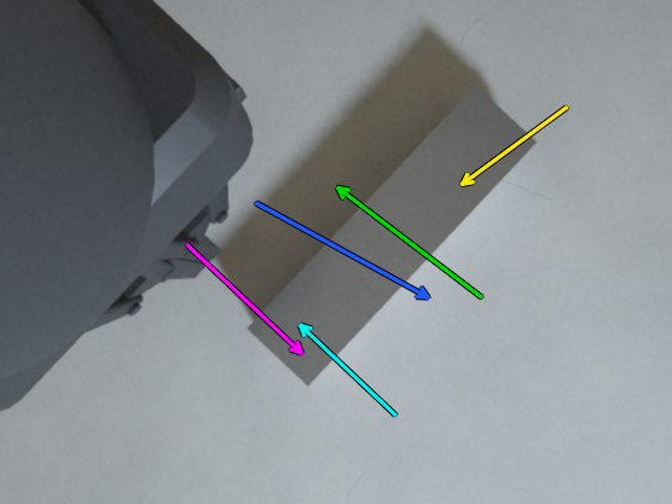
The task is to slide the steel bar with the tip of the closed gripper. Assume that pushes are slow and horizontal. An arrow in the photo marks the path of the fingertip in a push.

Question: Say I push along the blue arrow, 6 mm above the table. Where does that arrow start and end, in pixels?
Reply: From [256, 203] to [427, 297]

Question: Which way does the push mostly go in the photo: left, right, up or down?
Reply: right

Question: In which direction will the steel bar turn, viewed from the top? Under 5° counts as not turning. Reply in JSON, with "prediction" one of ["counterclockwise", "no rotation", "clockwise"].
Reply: {"prediction": "counterclockwise"}
